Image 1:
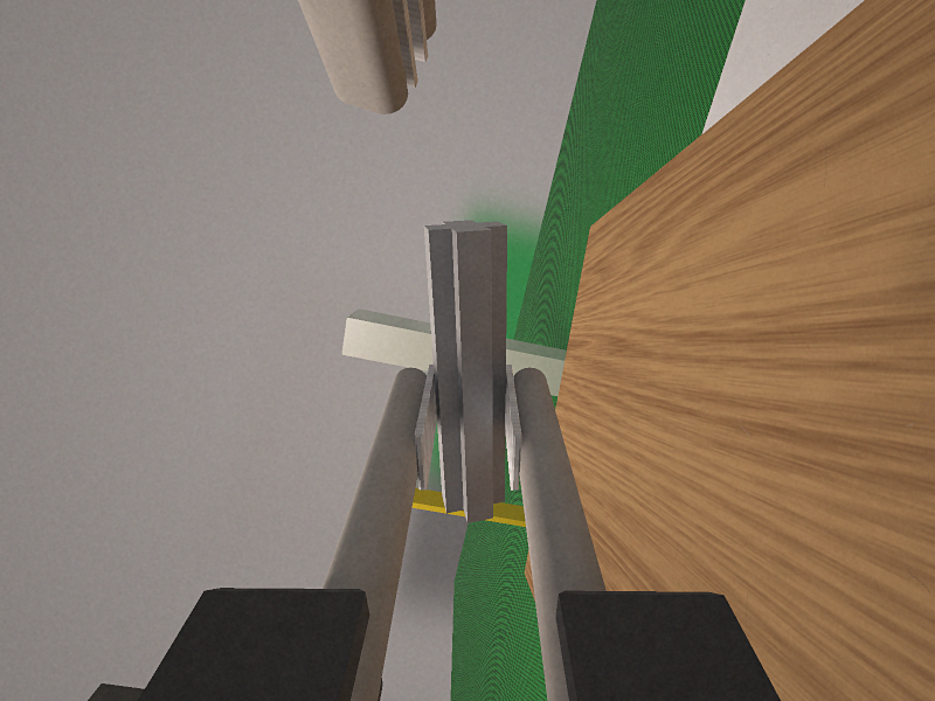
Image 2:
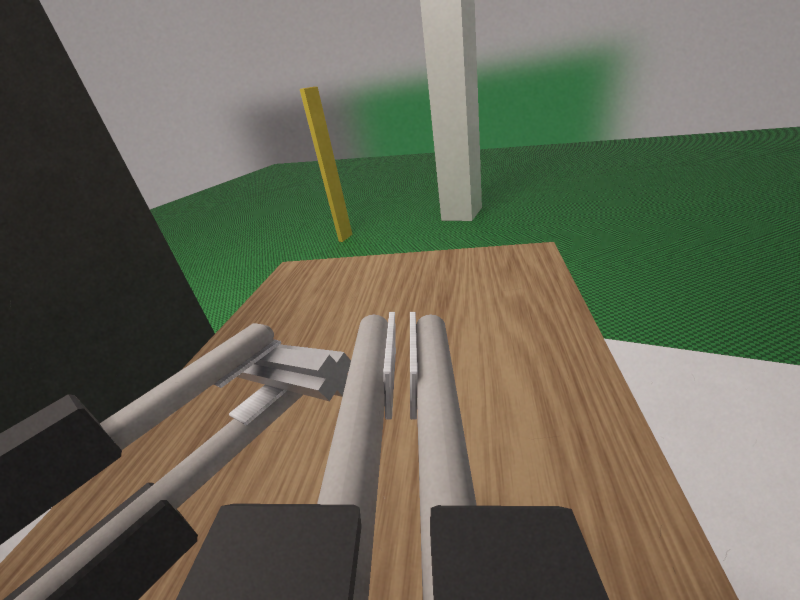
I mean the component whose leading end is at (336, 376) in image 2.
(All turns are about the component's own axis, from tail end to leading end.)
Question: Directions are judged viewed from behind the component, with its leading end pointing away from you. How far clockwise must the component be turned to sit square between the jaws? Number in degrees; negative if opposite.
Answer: -14.3
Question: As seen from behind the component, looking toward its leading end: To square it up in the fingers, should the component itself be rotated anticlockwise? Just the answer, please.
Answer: Yes
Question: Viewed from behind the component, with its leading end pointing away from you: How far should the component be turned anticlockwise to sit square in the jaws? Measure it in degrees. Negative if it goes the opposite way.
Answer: 14.3
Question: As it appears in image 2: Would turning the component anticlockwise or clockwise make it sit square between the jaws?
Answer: Clockwise
